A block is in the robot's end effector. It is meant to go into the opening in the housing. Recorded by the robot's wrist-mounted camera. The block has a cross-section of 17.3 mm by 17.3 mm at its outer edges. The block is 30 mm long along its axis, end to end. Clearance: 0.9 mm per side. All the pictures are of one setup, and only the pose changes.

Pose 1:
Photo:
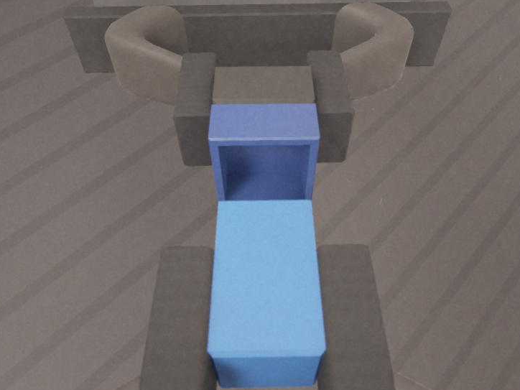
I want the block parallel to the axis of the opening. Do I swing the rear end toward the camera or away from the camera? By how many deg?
0 degrees
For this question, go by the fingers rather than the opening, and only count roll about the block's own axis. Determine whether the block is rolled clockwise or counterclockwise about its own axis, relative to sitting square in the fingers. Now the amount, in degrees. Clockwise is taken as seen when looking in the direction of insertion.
0 degrees
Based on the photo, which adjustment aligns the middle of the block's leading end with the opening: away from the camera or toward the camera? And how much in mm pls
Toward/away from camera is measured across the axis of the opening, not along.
0.0 mm
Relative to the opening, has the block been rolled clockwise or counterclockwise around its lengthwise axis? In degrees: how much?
0 degrees
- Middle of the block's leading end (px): [265, 224]

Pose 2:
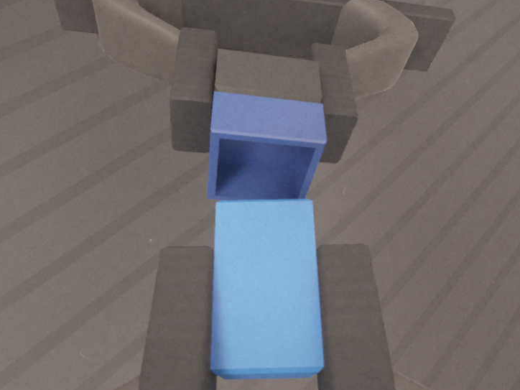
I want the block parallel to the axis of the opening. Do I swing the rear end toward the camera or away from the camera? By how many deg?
Toward, 10 degrees
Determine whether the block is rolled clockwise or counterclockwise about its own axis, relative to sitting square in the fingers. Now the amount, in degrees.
0 degrees
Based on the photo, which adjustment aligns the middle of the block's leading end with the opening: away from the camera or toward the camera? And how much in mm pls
0.0 mm
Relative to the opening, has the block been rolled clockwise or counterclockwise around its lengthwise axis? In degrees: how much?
Counterclockwise, 8 degrees
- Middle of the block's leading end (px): [264, 217]

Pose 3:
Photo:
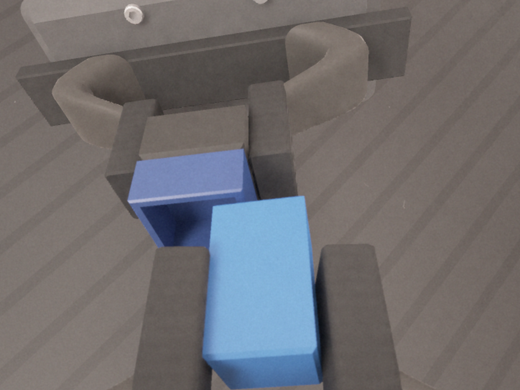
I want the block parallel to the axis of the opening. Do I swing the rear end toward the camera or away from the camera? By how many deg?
0 degrees
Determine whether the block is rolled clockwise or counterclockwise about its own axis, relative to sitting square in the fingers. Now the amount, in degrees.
Counterclockwise, 9 degrees
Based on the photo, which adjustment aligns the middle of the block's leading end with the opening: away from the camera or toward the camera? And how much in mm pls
Away, 4.5 mm
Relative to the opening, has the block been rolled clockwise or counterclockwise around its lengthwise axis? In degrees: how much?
Counterclockwise, 1 degree
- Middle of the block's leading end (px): [265, 224]

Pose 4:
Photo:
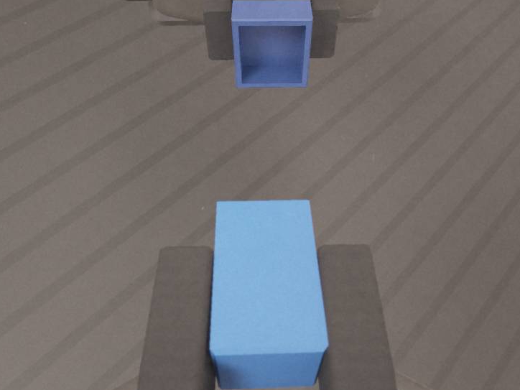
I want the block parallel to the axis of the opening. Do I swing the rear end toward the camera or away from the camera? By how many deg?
Away, 2 degrees
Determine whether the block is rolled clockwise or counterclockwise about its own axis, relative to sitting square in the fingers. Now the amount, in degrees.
Clockwise, 1 degree
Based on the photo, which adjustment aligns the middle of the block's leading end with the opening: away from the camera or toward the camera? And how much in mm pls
Away, 1.4 mm
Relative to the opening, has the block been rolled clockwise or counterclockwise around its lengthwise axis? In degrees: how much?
Clockwise, 1 degree
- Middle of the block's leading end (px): [262, 226]

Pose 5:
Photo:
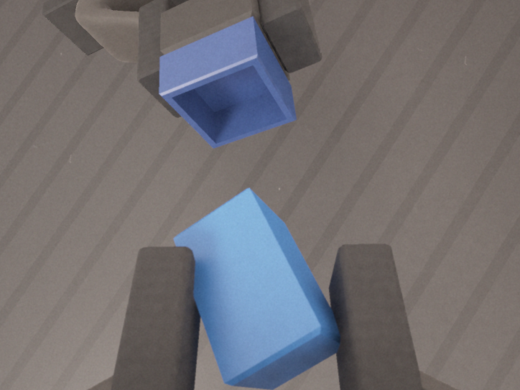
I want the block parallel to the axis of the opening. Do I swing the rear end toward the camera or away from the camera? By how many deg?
Away, 10 degrees
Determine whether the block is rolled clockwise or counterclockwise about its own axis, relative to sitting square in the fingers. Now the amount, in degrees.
Counterclockwise, 26 degrees
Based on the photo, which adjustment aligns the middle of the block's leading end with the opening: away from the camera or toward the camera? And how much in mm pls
Toward, 3.8 mm
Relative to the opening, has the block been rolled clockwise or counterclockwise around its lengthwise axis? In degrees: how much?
0 degrees
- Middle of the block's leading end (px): [231, 227]

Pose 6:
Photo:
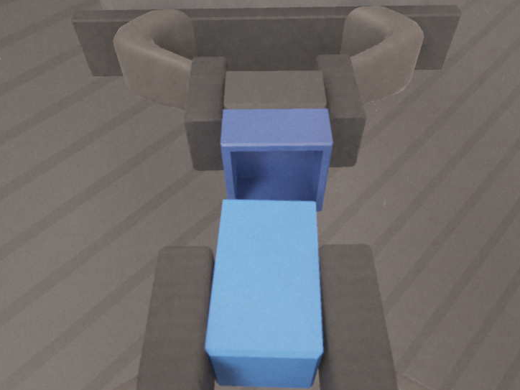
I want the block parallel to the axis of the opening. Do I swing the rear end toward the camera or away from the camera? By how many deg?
0 degrees
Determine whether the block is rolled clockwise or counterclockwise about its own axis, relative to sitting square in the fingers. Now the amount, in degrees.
0 degrees
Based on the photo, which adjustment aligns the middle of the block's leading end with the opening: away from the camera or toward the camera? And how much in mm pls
Away, 0.5 mm
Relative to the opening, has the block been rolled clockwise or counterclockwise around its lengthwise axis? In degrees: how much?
0 degrees
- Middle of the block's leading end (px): [269, 224]

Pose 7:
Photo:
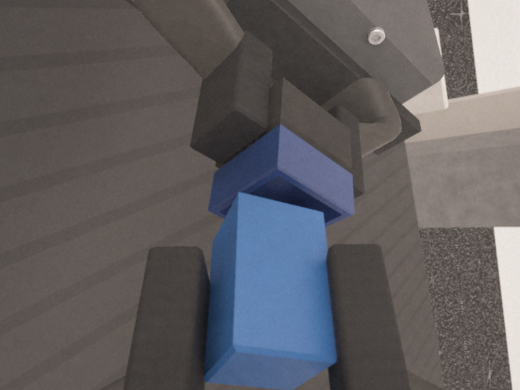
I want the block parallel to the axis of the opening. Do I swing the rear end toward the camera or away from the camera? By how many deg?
Away, 5 degrees
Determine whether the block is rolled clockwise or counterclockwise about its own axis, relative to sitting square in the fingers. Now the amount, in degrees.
Clockwise, 22 degrees
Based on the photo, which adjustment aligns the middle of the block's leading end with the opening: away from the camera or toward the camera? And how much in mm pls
Away, 3.4 mm
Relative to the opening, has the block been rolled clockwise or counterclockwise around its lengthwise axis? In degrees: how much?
Counterclockwise, 20 degrees
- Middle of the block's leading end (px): [265, 224]

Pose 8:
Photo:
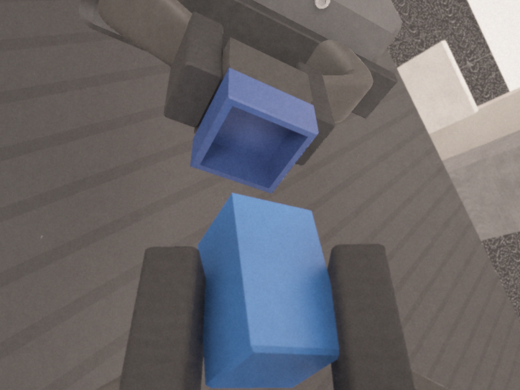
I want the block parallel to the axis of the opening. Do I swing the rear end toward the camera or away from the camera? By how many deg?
Toward, 3 degrees
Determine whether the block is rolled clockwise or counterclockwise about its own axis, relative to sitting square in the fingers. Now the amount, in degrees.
Clockwise, 28 degrees
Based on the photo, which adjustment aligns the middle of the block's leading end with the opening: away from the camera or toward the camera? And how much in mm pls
Toward, 0.7 mm
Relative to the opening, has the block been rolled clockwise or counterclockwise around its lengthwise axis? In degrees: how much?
0 degrees
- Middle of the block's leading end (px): [253, 225]
